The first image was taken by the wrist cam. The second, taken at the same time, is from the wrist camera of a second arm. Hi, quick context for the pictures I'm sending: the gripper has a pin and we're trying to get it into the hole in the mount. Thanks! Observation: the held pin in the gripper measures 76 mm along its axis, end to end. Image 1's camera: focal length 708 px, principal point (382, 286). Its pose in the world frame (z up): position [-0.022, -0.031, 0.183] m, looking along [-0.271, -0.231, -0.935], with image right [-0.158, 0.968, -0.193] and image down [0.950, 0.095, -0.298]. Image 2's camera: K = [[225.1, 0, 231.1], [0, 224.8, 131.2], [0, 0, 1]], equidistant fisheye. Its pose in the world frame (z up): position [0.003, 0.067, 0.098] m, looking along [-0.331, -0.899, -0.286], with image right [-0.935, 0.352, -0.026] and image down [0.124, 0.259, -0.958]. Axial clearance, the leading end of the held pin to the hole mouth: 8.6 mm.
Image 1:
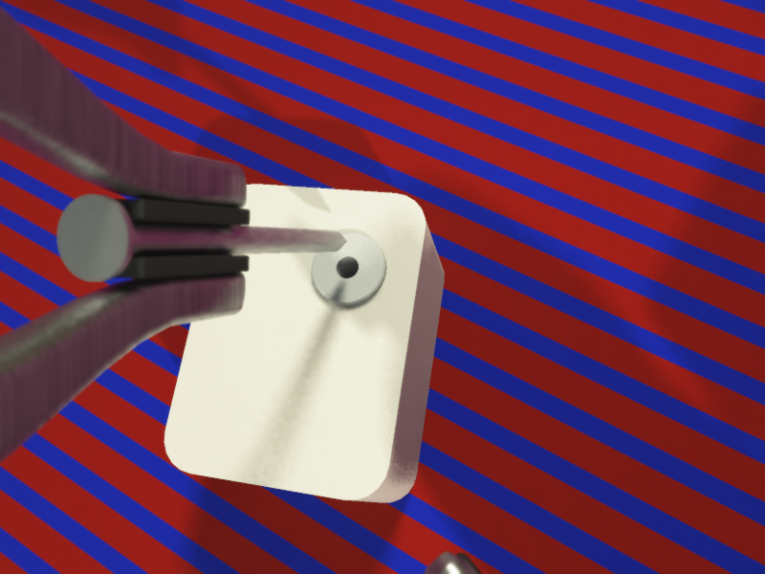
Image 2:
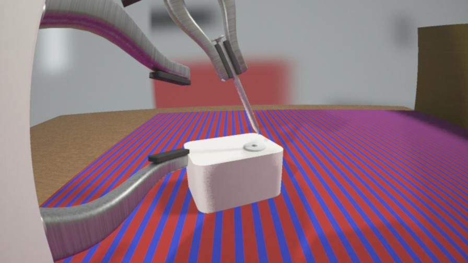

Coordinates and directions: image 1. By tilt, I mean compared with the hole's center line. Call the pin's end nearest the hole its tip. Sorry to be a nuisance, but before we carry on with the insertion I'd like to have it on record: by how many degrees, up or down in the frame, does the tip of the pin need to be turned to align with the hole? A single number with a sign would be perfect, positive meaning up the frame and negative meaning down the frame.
-20°
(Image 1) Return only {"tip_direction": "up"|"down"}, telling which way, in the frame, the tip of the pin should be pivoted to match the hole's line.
{"tip_direction": "down"}
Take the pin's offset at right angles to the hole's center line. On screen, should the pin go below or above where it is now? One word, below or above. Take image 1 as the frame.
below
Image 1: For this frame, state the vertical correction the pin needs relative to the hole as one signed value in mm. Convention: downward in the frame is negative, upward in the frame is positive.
-2.8 mm
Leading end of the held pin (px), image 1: (345, 241)
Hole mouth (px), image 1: (347, 267)
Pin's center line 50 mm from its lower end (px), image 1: (217, 239)
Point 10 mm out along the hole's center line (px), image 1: (335, 251)
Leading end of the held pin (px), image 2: (258, 134)
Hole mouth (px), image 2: (254, 145)
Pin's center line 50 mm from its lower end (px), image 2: (232, 71)
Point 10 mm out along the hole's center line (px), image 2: (254, 132)
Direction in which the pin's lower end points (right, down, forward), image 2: [0.39, 0.87, 0.31]
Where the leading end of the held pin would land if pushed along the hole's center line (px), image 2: (258, 145)
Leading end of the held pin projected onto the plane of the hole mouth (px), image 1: (354, 255)
